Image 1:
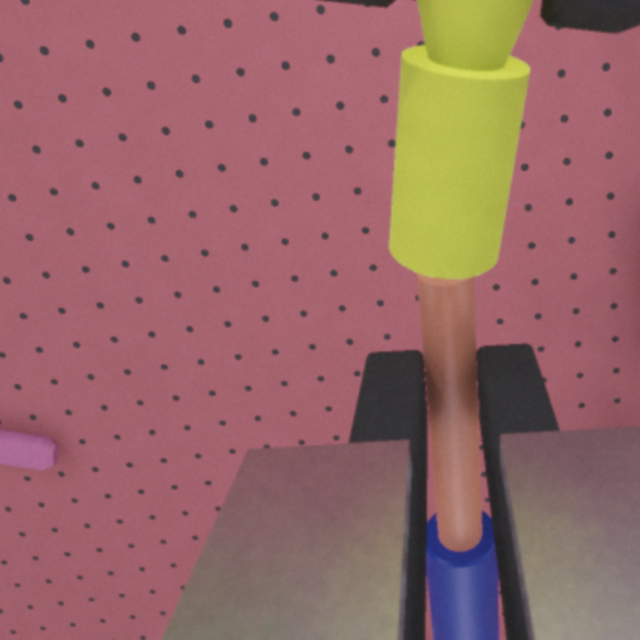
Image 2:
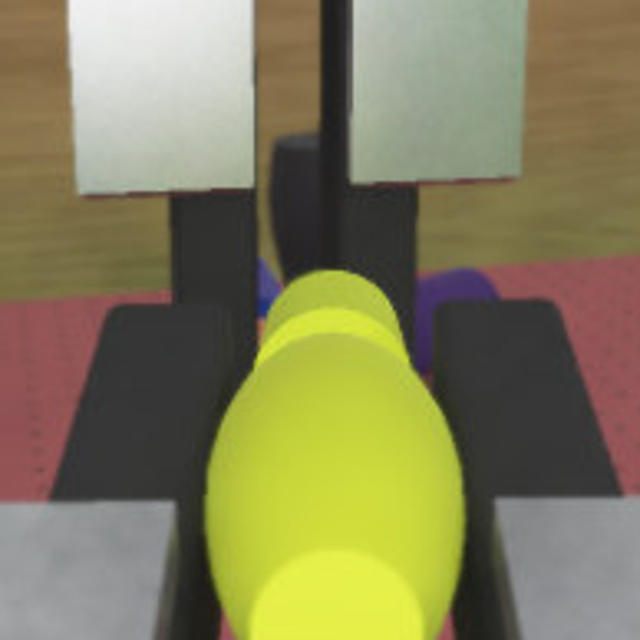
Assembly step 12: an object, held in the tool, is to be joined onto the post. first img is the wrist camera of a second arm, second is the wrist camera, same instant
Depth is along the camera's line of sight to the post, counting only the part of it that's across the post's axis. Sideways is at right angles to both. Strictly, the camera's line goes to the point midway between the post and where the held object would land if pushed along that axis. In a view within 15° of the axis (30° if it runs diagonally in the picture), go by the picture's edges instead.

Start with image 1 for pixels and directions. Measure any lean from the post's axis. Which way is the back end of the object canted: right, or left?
It's canted right.
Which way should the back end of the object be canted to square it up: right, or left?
It should be canted left.
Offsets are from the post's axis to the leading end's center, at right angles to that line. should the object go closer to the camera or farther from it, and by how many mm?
farther from the camera, 19.9 mm
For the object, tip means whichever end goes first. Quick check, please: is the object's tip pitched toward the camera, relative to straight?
No
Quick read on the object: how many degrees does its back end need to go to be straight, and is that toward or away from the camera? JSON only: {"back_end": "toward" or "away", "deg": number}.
{"back_end": "away", "deg": 3}
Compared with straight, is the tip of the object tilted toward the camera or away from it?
The tip is tilted 3° away from the camera.
